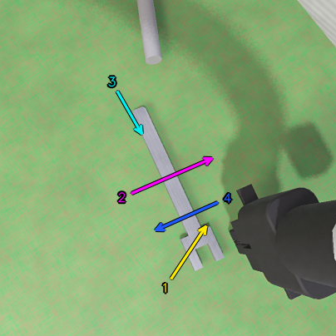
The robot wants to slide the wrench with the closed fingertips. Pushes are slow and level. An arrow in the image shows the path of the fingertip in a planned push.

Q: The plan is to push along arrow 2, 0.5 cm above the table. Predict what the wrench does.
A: It slides, and turns clockwise by about 40° (seen from above).
